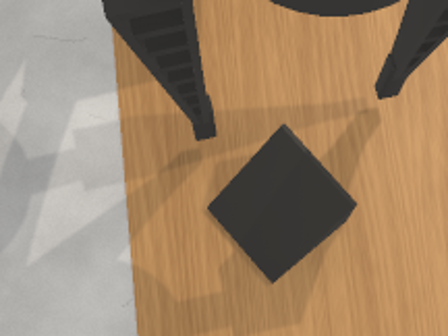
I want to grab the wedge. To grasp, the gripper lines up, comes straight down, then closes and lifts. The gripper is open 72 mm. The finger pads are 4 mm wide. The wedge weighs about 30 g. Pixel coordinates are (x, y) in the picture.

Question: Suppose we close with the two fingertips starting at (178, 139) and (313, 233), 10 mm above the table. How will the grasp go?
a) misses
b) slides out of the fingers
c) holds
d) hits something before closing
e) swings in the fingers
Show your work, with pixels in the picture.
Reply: Way in: a finger hits the wedge at (331, 228).
Answer: d
